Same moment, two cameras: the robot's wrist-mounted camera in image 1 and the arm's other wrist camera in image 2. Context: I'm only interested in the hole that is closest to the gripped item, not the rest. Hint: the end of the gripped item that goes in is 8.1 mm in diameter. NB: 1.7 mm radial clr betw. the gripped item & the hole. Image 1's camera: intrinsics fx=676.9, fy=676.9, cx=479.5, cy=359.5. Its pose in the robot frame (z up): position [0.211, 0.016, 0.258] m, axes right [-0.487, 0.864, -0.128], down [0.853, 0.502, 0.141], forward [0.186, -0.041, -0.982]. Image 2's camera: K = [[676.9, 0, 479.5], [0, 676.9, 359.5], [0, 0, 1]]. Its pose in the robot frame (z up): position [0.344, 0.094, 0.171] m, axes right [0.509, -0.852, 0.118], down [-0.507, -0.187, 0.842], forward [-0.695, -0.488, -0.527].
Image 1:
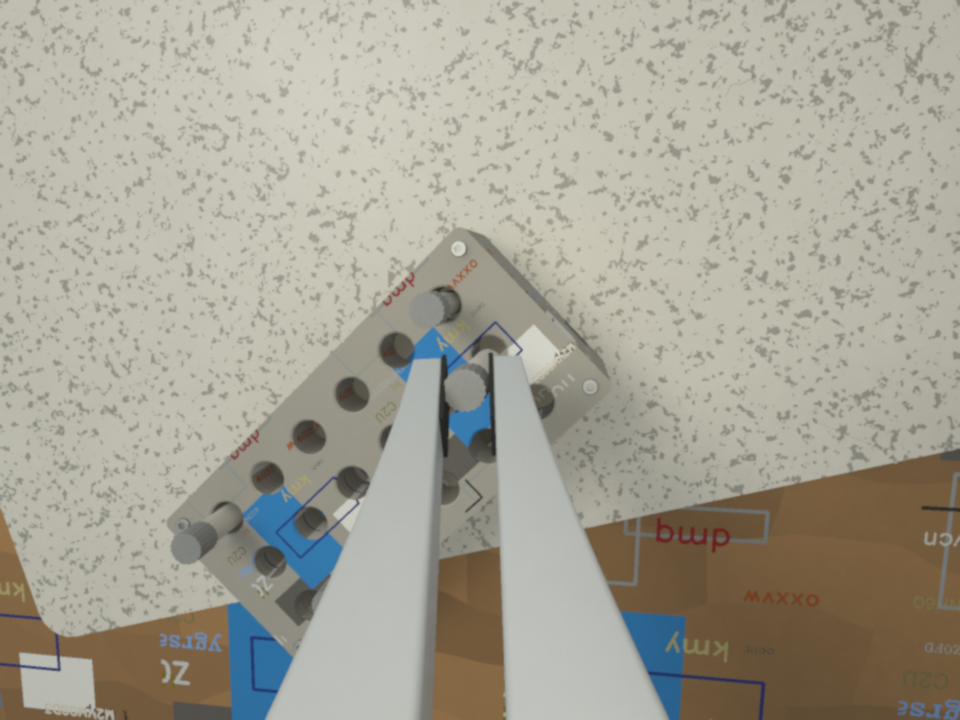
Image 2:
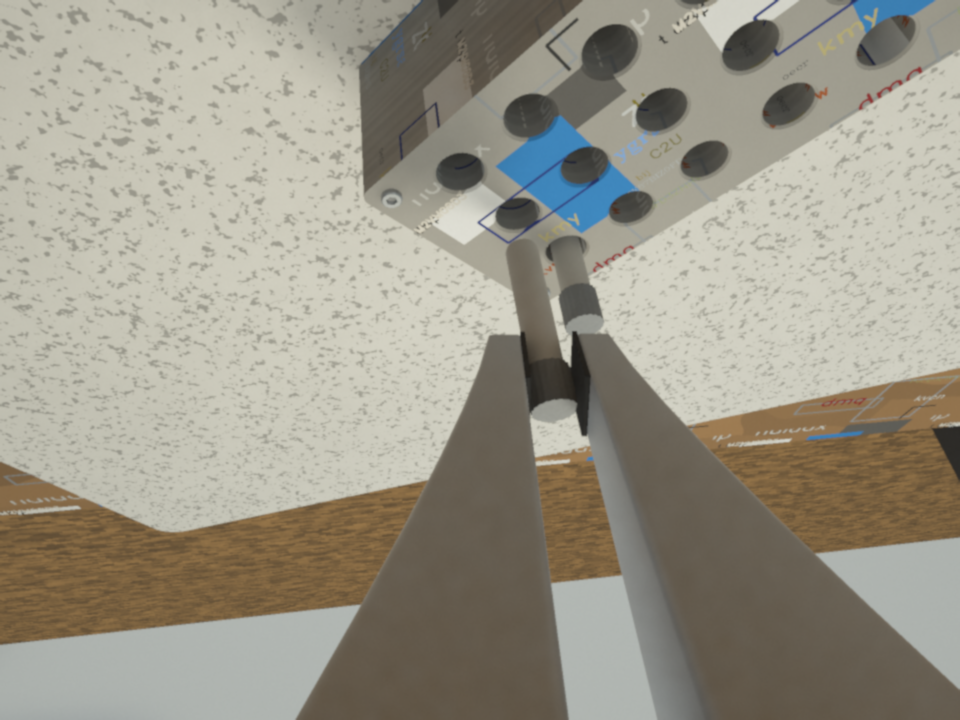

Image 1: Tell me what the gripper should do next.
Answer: It's lined up and straight, so guide it straight in.
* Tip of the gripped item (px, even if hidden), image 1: (488, 362)
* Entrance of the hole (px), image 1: (489, 354)
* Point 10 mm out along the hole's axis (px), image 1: (485, 358)
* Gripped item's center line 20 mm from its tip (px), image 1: (479, 373)
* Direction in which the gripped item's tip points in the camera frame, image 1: [0.14, -0.14, 0.98]
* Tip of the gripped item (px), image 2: (521, 248)
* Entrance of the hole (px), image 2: (517, 215)
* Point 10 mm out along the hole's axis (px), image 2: (523, 245)
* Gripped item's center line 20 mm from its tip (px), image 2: (534, 314)
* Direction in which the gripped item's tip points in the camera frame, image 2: [-0.12, -0.84, 0.53]
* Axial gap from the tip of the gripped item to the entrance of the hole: 11.9 mm
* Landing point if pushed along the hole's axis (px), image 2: (514, 213)
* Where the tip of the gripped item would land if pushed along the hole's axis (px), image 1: (492, 356)
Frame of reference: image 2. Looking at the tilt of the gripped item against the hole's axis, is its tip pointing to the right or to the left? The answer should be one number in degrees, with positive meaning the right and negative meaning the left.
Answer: -0.4
